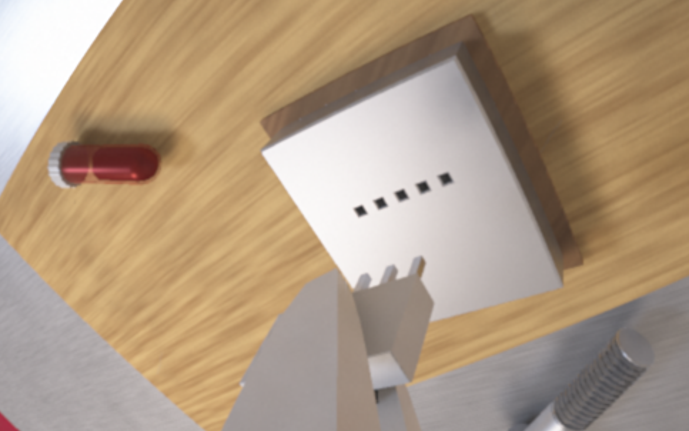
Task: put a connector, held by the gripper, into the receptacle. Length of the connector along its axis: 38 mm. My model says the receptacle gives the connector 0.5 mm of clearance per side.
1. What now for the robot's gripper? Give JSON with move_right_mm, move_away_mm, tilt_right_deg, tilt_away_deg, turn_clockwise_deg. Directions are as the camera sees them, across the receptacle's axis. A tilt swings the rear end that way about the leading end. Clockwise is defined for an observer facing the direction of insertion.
{"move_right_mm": 0.0, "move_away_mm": 0.2, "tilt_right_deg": 0, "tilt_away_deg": 0, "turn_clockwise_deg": 0}

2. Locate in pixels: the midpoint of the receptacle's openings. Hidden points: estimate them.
(401, 195)

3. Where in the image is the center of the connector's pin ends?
(366, 276)

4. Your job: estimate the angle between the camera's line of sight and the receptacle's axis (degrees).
31.9

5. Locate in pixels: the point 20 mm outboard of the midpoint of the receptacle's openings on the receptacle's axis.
(387, 228)

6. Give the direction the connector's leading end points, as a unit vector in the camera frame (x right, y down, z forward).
[0.31, -0.61, 0.73]

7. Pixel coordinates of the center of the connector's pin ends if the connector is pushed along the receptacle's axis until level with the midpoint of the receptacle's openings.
(401, 195)

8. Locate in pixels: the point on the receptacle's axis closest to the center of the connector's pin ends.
(366, 277)
